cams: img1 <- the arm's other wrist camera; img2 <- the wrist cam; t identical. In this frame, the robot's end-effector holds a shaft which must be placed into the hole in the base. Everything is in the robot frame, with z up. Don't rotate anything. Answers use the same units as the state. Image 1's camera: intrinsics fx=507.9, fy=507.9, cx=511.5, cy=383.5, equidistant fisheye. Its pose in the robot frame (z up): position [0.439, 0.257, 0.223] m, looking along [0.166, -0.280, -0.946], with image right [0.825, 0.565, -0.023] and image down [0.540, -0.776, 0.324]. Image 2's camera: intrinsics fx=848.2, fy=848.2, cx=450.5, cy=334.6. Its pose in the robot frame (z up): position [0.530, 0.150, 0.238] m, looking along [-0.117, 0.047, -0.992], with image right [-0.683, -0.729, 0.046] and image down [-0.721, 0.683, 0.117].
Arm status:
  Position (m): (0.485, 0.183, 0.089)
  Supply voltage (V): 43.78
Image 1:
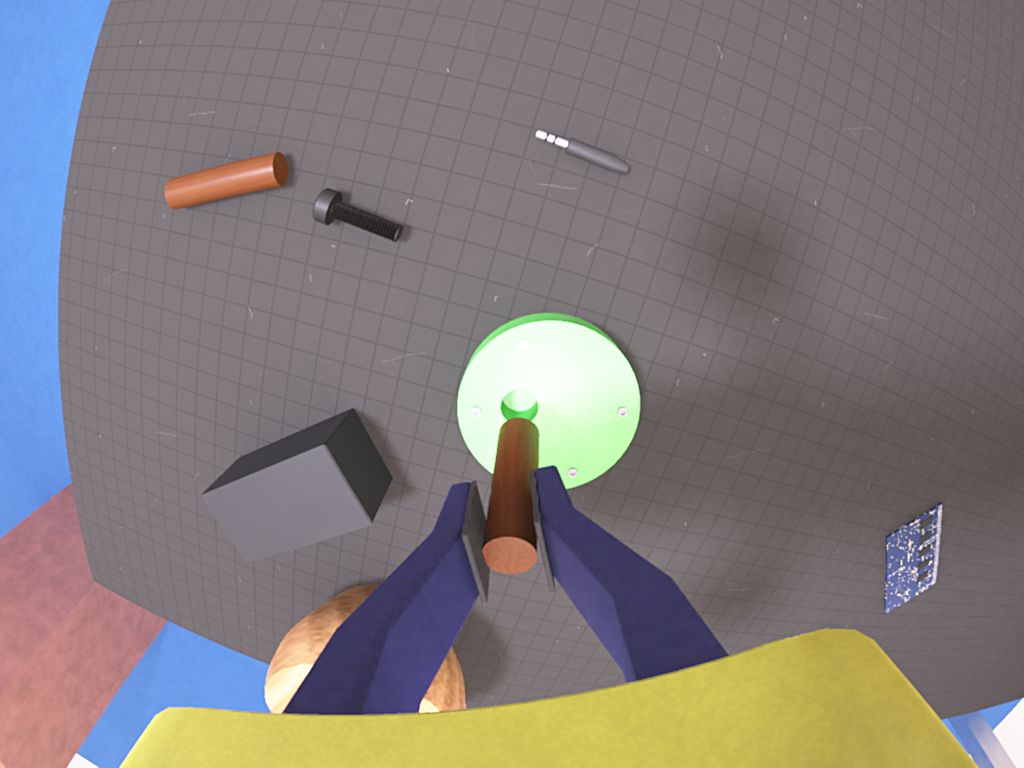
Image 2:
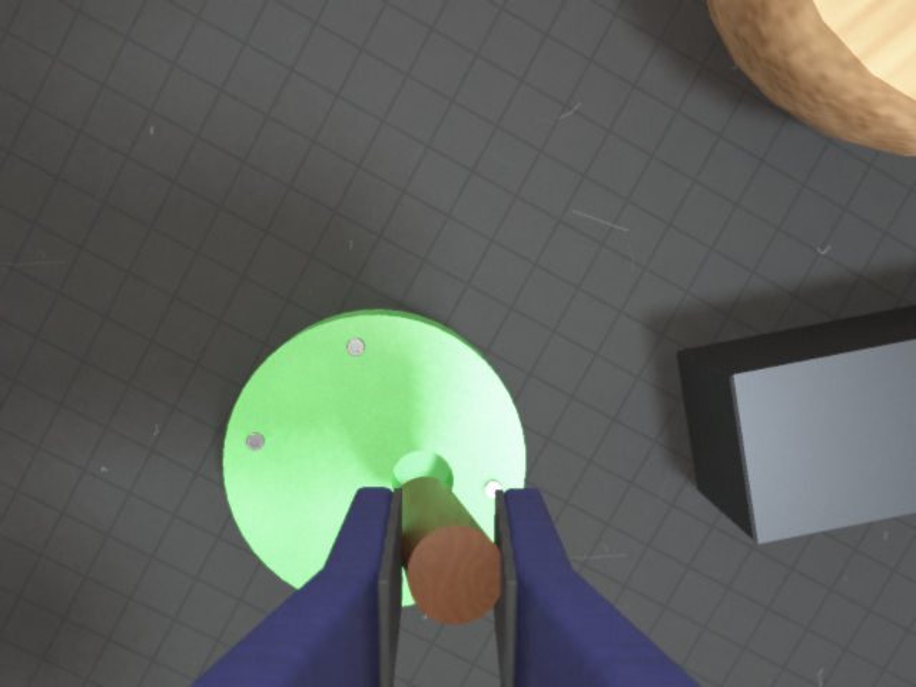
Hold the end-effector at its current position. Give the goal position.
(0.485, 0.183, 0.089)
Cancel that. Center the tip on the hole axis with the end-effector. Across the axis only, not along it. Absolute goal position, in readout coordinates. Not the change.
(0.484, 0.184, 0.089)
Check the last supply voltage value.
43.78 V
